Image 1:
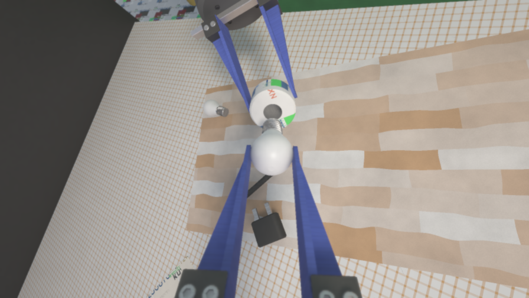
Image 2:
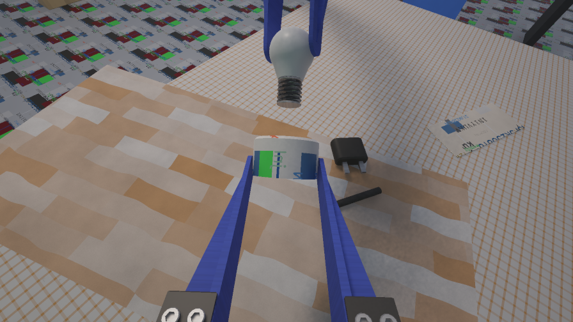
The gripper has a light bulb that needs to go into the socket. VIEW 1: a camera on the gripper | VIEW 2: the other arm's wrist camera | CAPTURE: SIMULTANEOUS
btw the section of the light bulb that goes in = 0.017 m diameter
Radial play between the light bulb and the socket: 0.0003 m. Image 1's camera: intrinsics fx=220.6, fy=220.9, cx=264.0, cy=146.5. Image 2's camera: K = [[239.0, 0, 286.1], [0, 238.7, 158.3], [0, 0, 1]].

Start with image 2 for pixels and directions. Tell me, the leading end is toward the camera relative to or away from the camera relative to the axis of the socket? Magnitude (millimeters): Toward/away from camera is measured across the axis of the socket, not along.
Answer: 0 mm
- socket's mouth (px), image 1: (272, 112)
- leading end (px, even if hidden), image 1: (272, 126)
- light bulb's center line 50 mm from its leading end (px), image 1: (271, 167)
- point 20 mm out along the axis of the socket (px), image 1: (272, 124)
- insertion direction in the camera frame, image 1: [0.04, -0.62, 0.78]
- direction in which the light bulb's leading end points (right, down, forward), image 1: [0.04, -0.62, 0.78]
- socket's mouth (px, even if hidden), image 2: (286, 139)
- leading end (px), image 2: (288, 105)
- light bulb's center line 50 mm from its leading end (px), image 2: (293, 32)
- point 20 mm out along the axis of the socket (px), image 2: (288, 109)
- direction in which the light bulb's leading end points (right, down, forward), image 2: [-0.06, 1.00, -0.03]
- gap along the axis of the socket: 23 mm
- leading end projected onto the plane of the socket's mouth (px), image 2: (286, 139)
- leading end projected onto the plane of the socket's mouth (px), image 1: (272, 112)
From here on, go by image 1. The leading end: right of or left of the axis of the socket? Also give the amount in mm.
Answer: 0 mm
